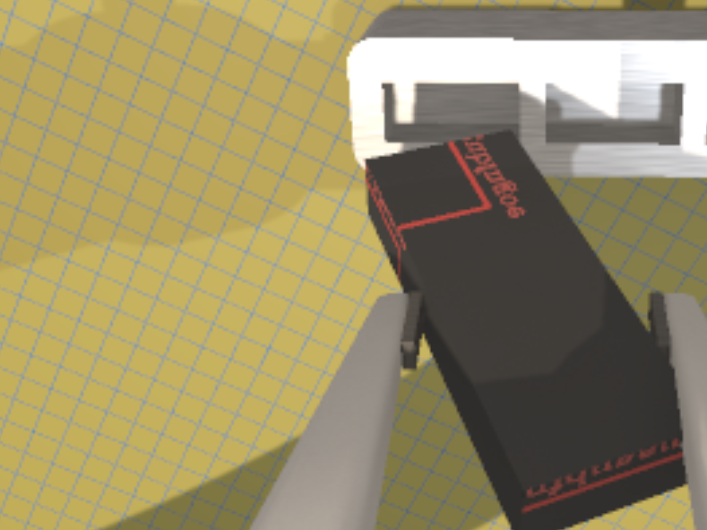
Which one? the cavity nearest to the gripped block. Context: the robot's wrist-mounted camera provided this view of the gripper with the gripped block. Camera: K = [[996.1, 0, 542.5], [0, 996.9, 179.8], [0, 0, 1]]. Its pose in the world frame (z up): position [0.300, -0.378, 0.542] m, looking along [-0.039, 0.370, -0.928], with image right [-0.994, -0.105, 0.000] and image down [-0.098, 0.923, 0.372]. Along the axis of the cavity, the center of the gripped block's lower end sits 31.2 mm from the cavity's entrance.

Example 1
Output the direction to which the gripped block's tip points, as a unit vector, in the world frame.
[0.43, -0.24, -0.87]

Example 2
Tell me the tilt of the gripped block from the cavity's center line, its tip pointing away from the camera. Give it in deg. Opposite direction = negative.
-11

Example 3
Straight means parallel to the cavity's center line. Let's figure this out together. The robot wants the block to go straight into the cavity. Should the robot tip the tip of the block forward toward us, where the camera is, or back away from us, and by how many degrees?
Back away from us, 11 degrees.

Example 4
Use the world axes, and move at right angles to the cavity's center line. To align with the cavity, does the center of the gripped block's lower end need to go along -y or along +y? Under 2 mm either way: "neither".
-y

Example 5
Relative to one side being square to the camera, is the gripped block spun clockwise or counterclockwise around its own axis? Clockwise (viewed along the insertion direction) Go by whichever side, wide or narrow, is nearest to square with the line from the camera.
clockwise

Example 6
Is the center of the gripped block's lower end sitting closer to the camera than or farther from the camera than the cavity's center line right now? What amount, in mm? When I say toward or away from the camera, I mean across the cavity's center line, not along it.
farther, 2.5 mm

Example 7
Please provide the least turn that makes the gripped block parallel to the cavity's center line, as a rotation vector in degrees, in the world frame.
[15, 26, 0]

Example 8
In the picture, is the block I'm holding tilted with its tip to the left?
Yes

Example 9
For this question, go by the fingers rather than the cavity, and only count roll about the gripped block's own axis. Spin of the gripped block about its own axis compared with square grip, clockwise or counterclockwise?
clockwise

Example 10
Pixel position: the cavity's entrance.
[451, 112]

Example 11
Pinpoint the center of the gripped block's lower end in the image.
[439, 171]

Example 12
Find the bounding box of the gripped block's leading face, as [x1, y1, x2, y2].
[364, 129, 510, 213]

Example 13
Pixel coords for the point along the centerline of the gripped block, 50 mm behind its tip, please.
[534, 339]

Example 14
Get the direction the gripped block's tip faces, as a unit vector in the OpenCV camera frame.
[-0.40, -0.59, 0.70]

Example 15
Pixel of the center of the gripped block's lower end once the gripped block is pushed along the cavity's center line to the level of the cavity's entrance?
[452, 123]
